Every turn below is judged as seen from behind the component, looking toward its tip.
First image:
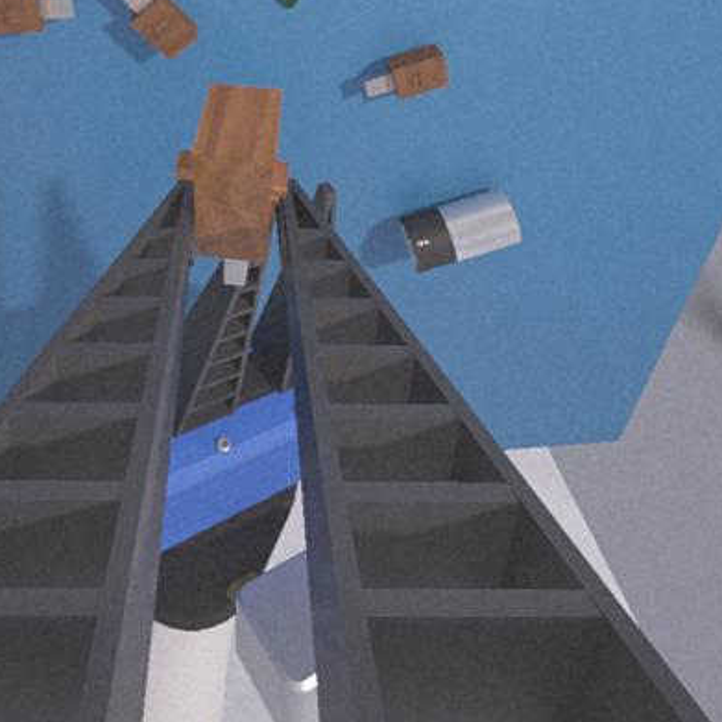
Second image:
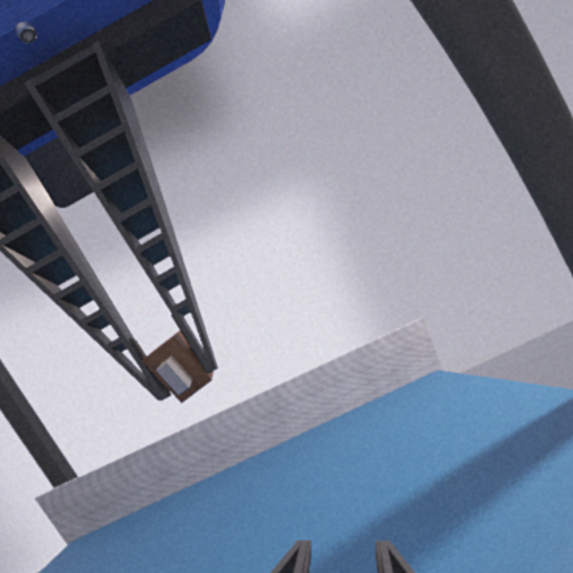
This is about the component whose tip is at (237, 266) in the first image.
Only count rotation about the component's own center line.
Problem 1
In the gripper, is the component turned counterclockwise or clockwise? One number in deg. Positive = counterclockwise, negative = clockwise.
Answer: -7
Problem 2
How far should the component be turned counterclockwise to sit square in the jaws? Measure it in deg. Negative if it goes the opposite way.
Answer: 7
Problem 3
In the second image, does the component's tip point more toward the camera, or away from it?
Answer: Toward
